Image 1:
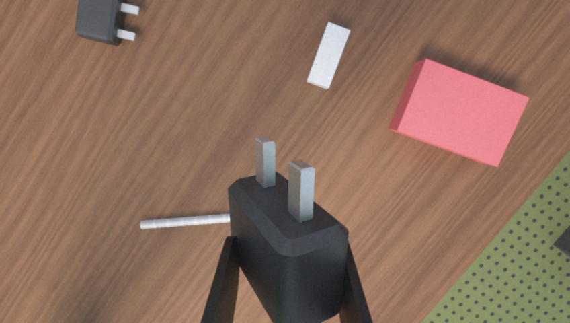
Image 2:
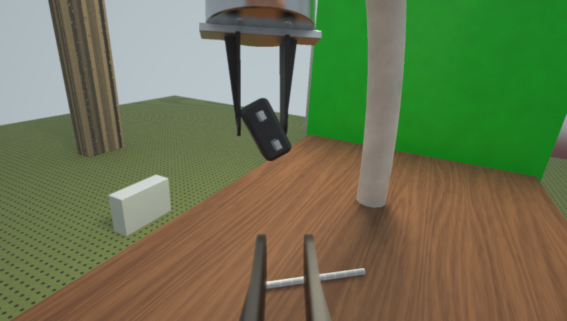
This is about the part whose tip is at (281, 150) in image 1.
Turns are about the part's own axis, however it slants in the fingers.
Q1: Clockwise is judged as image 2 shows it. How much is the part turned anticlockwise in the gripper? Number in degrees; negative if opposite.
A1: 29
